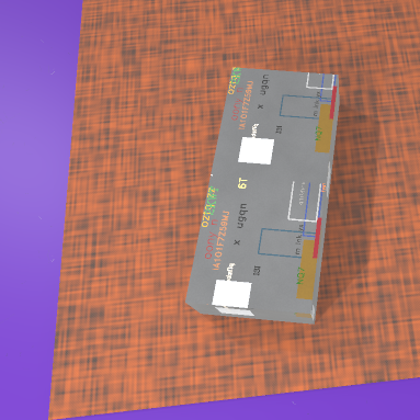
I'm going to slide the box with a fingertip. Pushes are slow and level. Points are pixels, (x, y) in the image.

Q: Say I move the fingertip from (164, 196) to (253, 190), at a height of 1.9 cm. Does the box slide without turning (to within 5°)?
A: Yes

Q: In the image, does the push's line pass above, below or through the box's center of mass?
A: Through it

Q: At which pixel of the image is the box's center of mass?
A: (271, 190)

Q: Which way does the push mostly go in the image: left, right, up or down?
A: right
